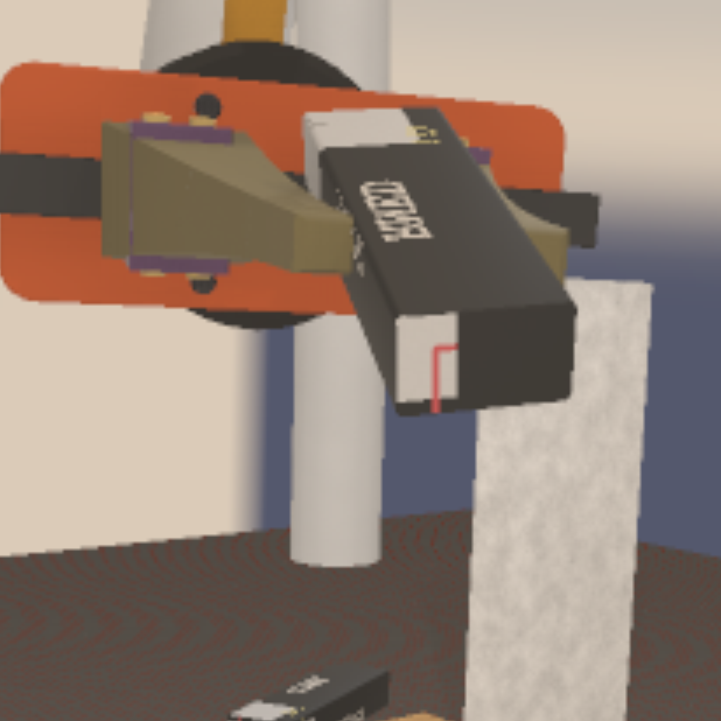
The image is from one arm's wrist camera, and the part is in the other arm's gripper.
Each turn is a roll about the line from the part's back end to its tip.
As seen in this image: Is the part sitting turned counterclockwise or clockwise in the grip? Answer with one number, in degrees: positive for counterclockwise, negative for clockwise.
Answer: 8
